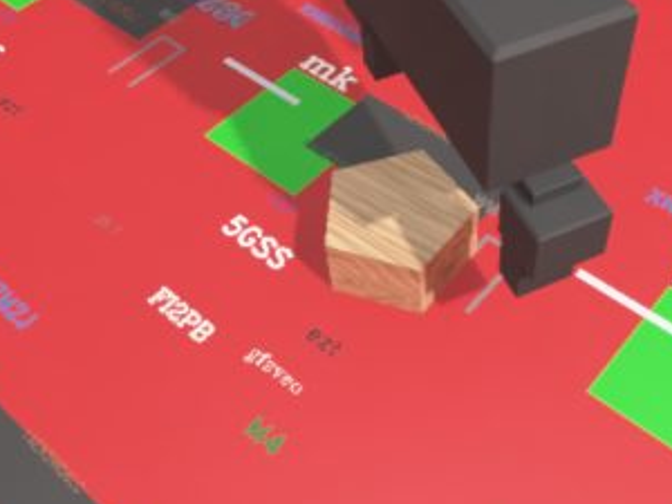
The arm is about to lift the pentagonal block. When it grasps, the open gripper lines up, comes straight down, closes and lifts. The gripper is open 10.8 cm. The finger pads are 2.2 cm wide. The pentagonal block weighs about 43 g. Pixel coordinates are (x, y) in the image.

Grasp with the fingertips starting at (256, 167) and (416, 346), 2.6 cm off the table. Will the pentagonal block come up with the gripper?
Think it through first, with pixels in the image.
Way in: clear.
The fingers overlap it by 0.3 cm from their tips.
They meet a corner or a slope.
That's too steep for friction to hold.
Answer: No.
